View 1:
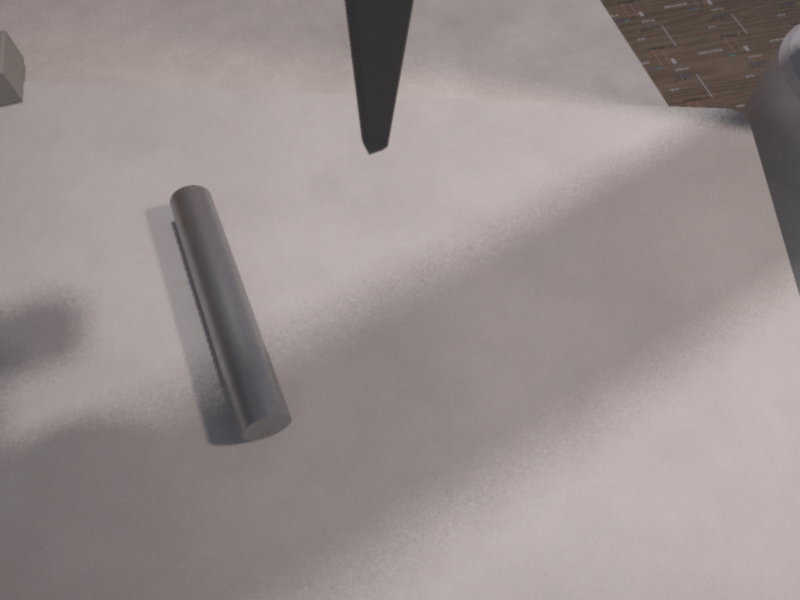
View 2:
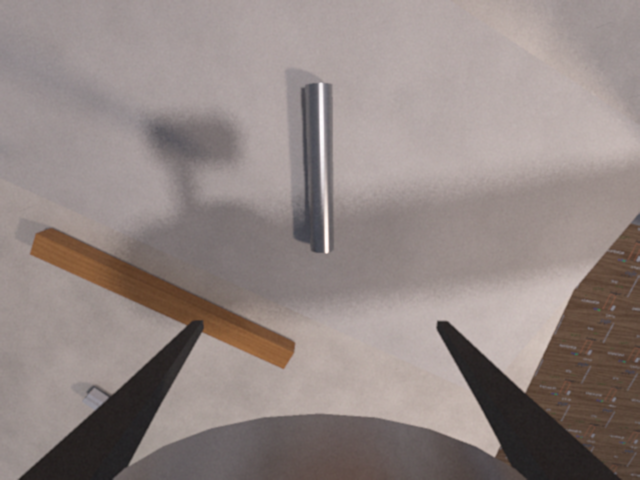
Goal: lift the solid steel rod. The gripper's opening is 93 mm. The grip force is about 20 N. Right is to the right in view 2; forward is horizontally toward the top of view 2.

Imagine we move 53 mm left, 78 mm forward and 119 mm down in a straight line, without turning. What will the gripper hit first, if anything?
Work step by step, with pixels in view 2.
Path of the gripper's tip: (320, 324) to (242, 125)
Height above the table: 111 mm to -7 mm
After 123 mm, a finger hits the solid steel rod at (326, 152).
Answer: The solid steel rod
